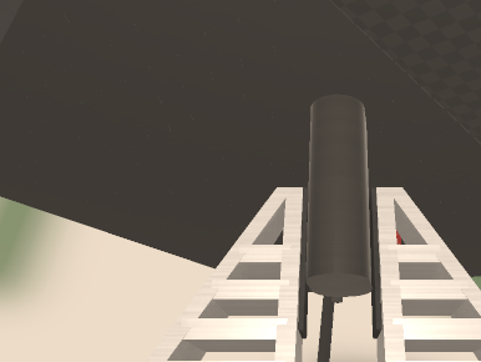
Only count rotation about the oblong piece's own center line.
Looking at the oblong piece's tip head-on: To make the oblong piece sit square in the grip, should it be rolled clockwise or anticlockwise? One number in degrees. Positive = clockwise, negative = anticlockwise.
-6
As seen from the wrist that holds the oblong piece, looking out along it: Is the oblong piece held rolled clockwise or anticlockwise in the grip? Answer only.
anticlockwise
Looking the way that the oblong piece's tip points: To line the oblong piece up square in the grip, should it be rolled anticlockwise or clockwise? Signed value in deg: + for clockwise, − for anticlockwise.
6
